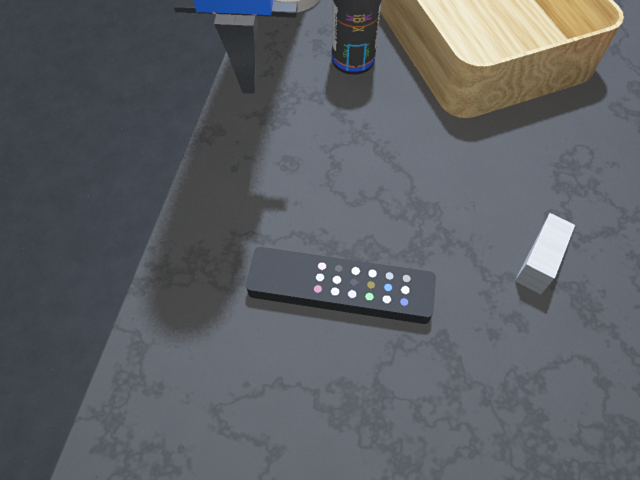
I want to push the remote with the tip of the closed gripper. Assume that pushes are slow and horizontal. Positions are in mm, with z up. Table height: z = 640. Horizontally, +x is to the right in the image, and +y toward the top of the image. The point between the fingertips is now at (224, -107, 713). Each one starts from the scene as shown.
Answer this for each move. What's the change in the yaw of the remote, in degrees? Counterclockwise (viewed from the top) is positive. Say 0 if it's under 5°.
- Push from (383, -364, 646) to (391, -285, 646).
22
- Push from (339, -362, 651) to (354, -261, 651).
37
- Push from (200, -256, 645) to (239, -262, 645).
0
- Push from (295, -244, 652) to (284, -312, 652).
31
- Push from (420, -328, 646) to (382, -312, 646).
0
